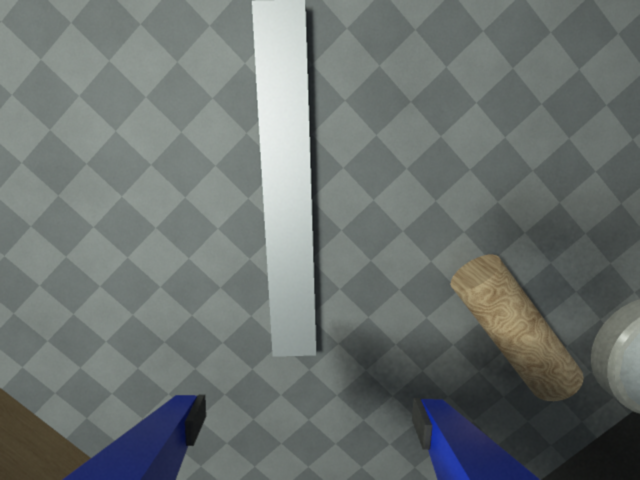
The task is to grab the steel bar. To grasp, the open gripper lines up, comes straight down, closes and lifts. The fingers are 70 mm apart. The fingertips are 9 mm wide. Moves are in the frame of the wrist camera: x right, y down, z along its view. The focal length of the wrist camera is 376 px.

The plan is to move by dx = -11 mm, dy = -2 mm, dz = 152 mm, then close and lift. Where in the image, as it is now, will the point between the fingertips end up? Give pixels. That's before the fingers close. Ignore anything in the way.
(300, 313)

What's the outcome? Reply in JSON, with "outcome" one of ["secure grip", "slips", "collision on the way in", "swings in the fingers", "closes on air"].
{"outcome": "swings in the fingers"}

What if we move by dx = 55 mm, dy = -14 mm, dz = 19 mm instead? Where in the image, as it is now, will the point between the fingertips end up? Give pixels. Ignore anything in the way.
(450, 348)

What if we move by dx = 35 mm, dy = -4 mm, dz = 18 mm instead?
(400, 376)
